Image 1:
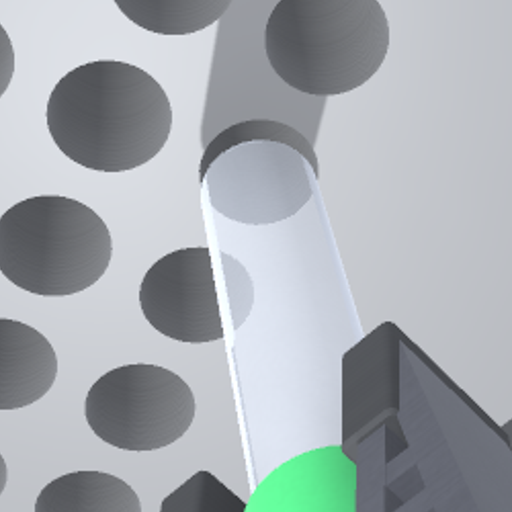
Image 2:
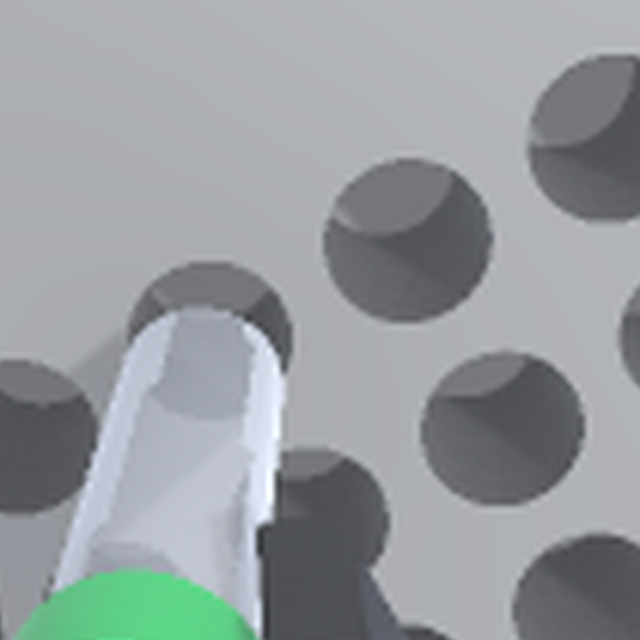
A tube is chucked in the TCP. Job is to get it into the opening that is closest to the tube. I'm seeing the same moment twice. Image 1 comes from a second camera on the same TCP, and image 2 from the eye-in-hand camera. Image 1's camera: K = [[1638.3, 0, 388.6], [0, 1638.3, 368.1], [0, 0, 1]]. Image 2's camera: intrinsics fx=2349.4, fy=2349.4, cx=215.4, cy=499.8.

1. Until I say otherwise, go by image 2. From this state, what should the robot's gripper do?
Tilt the tube's tail end 3° right, pivoting on its leading end. Shift the tube 1 mm right and 2 mm towards the camera. Then guide it straight in.
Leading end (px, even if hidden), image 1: [258, 190]
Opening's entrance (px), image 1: [259, 173]
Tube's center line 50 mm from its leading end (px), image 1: [305, 388]
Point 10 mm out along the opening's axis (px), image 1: [263, 208]
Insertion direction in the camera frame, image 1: [-0.13, -0.58, 0.80]
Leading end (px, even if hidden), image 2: [202, 383]
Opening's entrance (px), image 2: [209, 341]
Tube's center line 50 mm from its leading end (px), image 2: [164, 568]
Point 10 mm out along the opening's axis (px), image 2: [209, 369]
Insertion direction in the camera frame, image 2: [0.00, -0.35, 0.94]
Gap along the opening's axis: 8 mm
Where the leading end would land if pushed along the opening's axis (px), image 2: [202, 359]
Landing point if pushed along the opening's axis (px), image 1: [255, 161]
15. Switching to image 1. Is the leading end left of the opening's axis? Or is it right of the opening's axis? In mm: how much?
0 mm
